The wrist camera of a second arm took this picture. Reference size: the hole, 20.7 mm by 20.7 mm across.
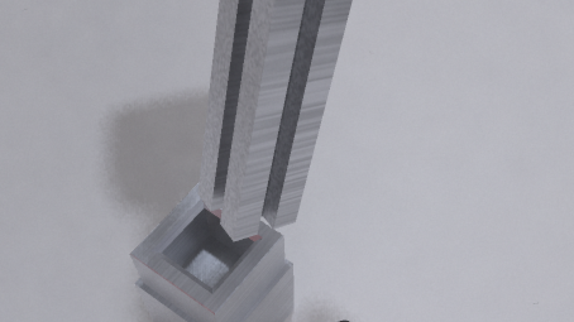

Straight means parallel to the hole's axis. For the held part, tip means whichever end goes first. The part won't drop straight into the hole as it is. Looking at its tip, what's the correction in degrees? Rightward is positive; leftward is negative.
+14°

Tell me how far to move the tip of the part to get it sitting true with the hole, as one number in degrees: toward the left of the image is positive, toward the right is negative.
-14°

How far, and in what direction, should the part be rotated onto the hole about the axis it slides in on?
21 degrees counterclockwise

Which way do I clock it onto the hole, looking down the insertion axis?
Counterclockwise

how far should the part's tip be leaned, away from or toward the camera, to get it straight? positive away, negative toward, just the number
+14°

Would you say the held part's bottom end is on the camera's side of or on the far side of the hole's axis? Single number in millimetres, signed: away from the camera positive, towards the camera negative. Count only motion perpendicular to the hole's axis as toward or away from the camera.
-5.5

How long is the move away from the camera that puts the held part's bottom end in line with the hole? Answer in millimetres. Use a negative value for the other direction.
5.5

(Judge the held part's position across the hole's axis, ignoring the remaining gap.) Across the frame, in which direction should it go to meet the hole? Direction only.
left

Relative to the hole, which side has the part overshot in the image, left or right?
Right
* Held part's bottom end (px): (246, 208)
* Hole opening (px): (207, 244)
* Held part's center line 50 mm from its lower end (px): (276, 46)
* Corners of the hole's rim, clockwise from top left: (203, 204), (253, 238), (211, 285), (160, 249)
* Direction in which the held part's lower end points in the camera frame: [-0.22, 0.63, 0.74]
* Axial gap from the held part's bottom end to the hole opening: 26.0 mm
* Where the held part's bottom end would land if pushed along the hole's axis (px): (252, 251)
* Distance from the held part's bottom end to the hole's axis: 14.4 mm
